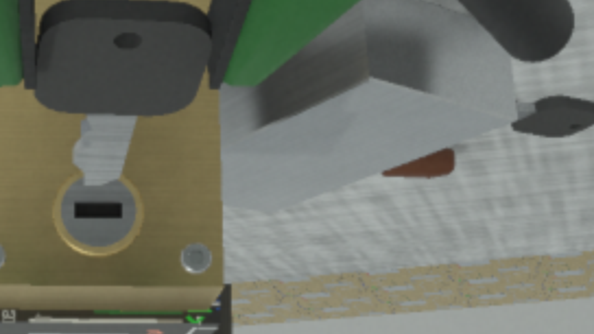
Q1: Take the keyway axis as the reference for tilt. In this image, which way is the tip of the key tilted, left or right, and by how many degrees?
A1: Left, 3.6 degrees

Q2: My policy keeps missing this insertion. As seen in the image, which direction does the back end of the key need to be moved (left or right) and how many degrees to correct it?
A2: Left, 3.6 degrees

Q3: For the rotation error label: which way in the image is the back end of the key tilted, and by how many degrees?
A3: Right, 3.6°

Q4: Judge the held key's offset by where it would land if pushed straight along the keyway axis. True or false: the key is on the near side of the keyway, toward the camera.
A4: True

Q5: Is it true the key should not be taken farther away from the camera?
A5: No

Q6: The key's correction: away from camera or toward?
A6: Away from the camera.

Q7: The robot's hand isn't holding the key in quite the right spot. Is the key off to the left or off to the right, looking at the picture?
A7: It's off to the left.

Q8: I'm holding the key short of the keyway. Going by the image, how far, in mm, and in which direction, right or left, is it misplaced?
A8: 1.9 mm, left

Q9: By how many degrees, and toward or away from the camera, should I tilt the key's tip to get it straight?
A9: 12.6 degrees, away from the camera.
